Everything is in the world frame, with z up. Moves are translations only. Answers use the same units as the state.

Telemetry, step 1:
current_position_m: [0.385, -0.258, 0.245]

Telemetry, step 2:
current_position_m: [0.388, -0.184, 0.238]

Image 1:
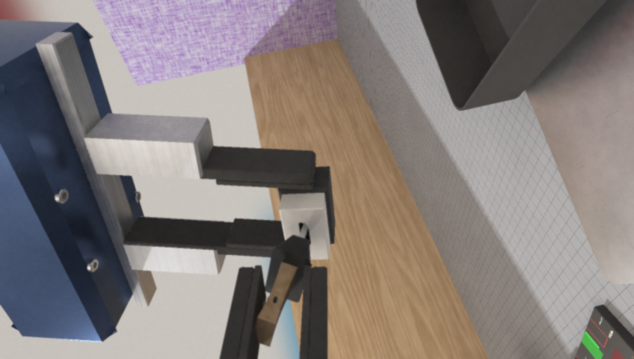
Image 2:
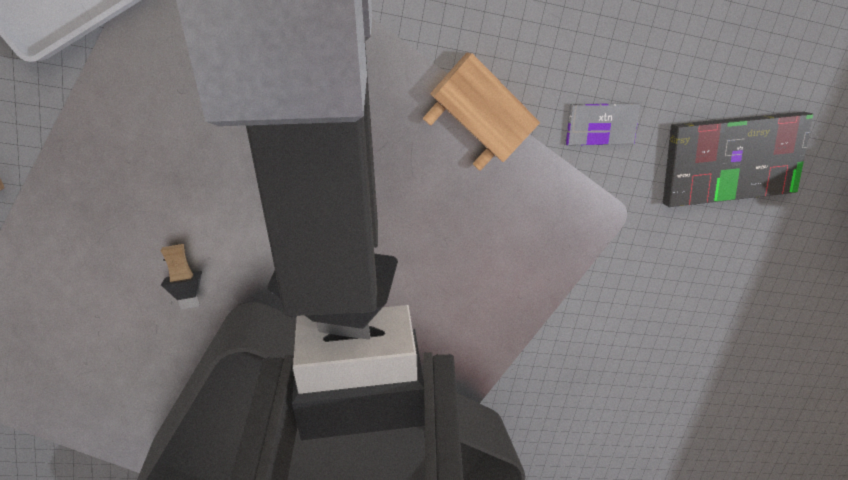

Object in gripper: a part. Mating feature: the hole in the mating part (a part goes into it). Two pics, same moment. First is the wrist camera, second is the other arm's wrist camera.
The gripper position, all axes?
[0.388, -0.184, 0.238]
